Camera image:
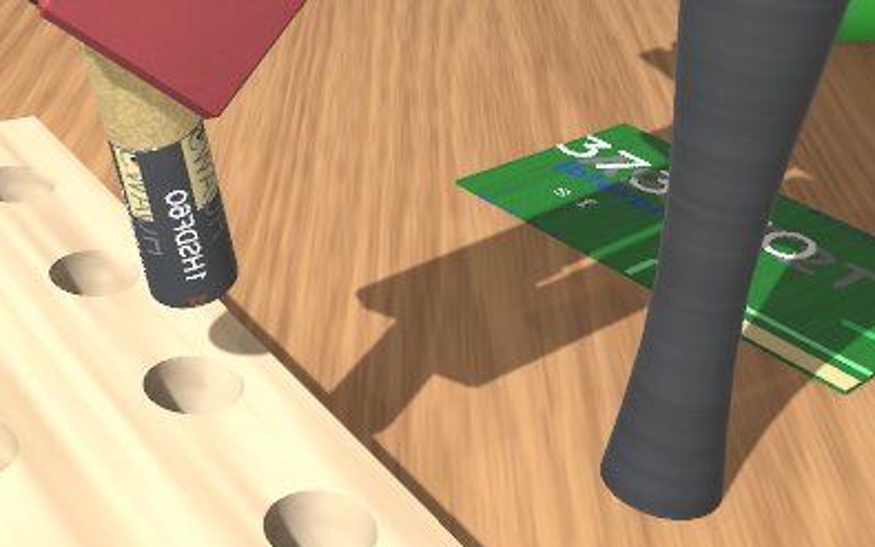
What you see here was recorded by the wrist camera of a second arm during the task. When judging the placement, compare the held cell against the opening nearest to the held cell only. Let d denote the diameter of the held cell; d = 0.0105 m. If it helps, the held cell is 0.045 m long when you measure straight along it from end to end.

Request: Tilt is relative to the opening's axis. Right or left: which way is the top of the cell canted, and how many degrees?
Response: Left, 14 degrees
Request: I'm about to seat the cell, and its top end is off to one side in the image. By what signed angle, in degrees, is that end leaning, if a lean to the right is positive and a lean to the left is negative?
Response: -14°
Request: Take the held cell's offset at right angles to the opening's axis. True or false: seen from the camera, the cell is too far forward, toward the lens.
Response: False
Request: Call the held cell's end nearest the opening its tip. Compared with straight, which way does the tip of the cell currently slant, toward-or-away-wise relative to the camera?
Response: Away from the camera
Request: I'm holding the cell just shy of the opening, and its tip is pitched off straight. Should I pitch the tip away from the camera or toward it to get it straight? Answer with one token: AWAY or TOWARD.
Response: TOWARD
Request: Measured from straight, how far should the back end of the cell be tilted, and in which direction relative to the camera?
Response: 9°, away from the camera
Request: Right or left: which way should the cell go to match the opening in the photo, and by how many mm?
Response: Right, 0.7 mm
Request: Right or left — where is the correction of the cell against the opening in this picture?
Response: Right
